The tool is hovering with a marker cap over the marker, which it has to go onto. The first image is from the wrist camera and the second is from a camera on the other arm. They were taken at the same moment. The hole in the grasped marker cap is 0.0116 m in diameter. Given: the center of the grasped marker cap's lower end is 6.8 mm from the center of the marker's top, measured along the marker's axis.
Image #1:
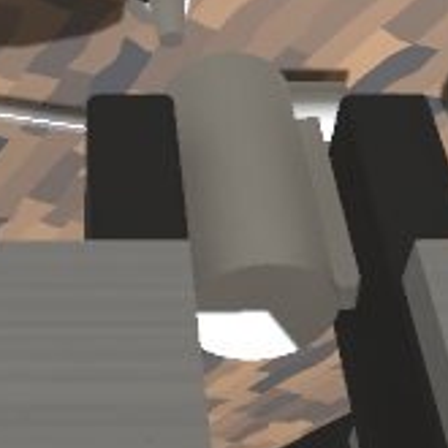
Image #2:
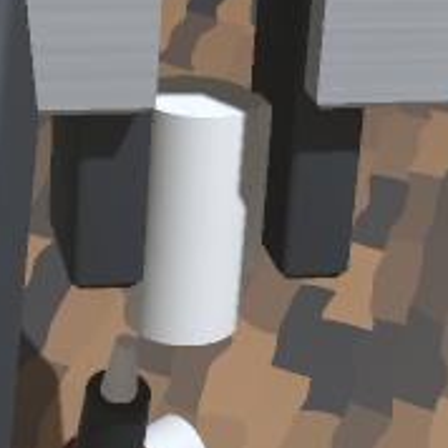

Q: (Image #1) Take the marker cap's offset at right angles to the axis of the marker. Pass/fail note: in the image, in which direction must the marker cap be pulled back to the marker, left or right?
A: Left
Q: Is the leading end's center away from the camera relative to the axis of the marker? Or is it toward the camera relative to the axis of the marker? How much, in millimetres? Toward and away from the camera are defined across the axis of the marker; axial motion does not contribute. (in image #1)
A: Away, 4.3 mm
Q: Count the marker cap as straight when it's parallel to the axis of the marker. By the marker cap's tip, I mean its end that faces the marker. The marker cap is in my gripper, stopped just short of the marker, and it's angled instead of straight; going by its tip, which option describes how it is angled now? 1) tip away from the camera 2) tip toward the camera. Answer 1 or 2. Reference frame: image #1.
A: 1
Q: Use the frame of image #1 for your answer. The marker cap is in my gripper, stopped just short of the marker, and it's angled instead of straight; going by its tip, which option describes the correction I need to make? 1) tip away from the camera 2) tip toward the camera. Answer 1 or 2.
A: 2
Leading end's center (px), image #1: (223, 100)
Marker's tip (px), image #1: (171, 40)
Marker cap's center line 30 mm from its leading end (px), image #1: (257, 296)
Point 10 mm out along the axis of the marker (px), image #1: (178, 108)
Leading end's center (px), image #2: (180, 319)
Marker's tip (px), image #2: (126, 341)
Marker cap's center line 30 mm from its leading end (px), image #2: (195, 112)
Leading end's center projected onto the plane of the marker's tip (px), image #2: (173, 356)
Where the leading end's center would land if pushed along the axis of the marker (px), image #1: (217, 55)
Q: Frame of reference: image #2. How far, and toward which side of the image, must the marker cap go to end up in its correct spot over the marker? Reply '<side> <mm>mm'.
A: left 6.7mm
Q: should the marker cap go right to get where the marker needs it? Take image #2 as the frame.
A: no
